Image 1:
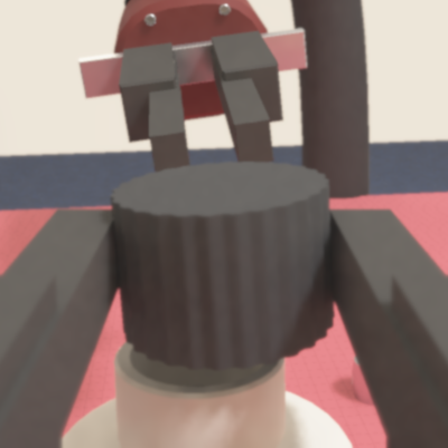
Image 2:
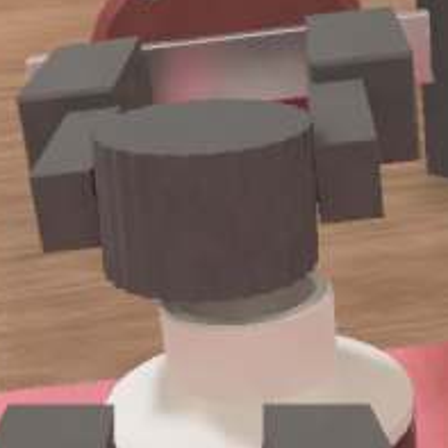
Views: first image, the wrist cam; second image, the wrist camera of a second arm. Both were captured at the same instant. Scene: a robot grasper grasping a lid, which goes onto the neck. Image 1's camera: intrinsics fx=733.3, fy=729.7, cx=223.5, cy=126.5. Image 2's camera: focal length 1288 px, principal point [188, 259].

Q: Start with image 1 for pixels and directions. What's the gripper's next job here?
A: Swing the lid's top 2.7° to the right, pivoting on its lower end. Move the lid 5.8 mm to the left. Then slide it straight on.
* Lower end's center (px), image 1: [228, 318]
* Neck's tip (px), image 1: [199, 351]
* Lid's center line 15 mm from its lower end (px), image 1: [223, 244]
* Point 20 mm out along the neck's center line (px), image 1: [196, 252]
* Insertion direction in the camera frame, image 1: [0.02, 0.99, 0.16]
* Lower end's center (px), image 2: [210, 262]
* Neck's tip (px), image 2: [244, 291]
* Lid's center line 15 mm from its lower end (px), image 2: [205, 185]
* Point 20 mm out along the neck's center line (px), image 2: [234, 191]
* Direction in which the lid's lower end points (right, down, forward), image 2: [0.07, 0.94, 0.34]
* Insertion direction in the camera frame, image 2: [0.11, 0.93, 0.34]
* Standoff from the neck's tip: 6.5 mm
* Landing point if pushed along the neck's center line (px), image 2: [214, 294]
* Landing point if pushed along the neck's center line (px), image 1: [229, 350]
